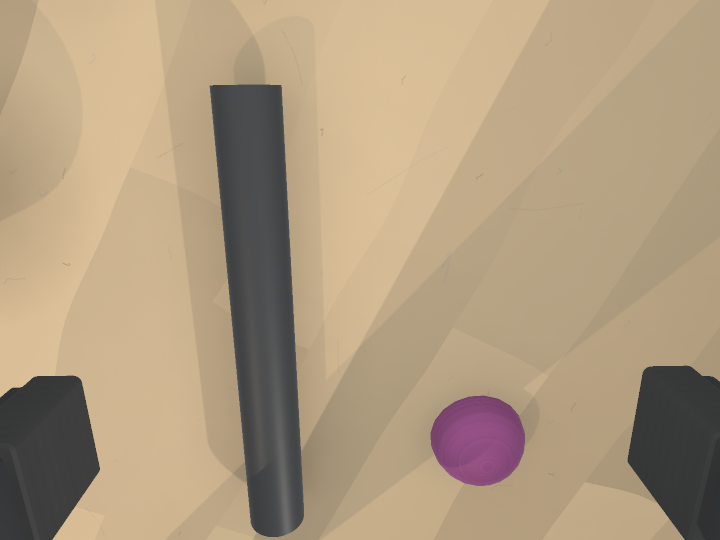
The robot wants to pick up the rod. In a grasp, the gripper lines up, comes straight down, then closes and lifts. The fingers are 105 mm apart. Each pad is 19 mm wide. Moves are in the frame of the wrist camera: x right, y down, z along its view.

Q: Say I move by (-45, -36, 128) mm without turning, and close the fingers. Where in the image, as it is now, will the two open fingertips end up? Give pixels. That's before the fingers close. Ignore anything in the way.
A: (139, 257) and (378, 253)

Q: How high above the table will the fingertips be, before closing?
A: 9 mm

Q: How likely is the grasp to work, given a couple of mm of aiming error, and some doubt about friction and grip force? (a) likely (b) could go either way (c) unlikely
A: a

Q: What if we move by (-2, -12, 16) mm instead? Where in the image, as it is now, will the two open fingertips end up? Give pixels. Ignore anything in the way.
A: (119, 351) and (587, 343)

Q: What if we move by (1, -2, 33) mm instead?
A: (161, 379) and (570, 373)
